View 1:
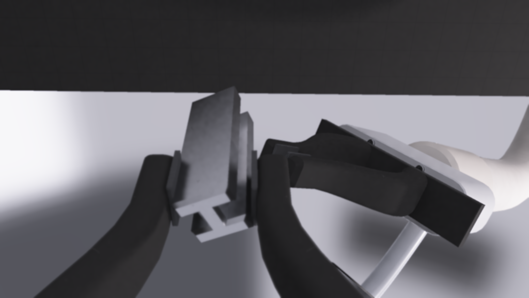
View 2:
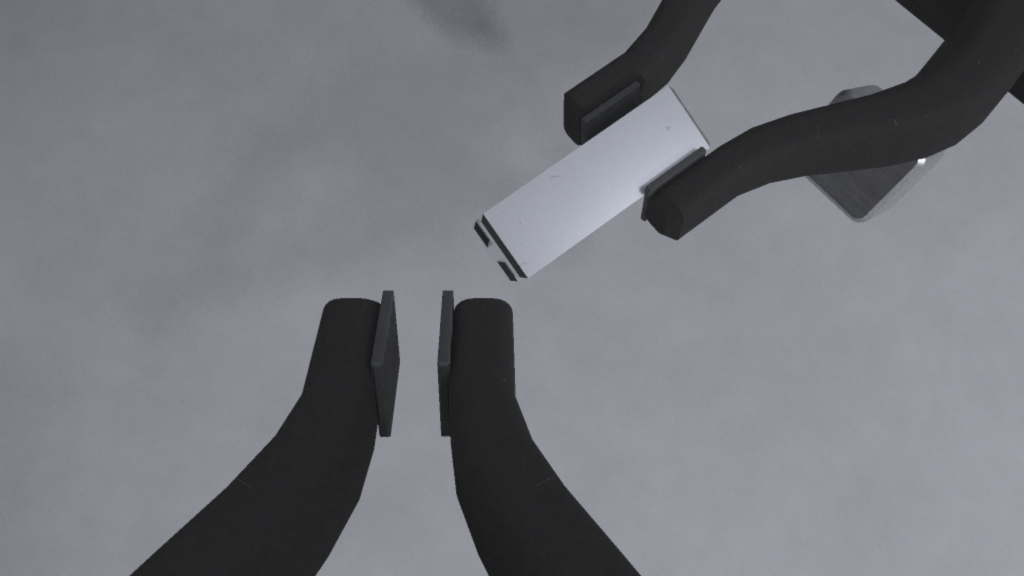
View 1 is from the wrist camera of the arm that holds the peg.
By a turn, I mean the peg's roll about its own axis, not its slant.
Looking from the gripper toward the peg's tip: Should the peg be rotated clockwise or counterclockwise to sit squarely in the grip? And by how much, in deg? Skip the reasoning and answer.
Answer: 24° clockwise

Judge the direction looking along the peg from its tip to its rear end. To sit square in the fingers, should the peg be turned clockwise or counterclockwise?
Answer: Counterclockwise
